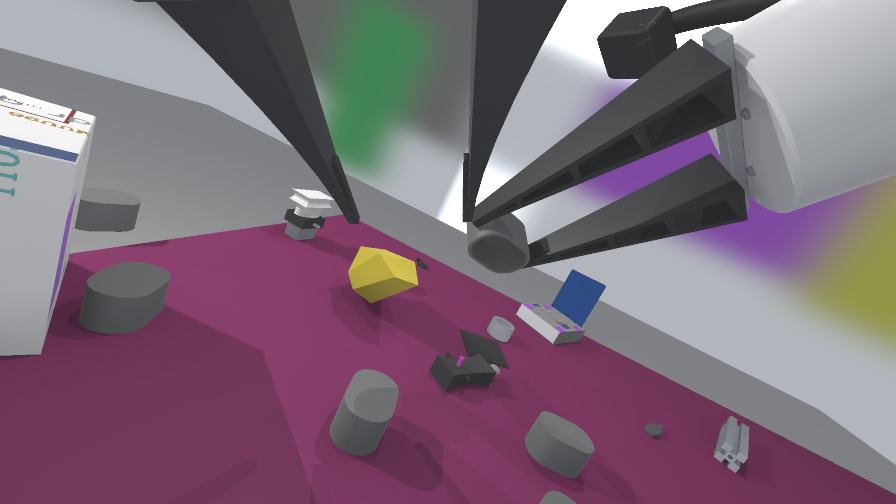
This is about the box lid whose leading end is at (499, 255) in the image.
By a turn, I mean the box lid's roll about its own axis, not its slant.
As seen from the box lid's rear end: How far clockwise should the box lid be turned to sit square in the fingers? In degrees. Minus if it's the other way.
-8
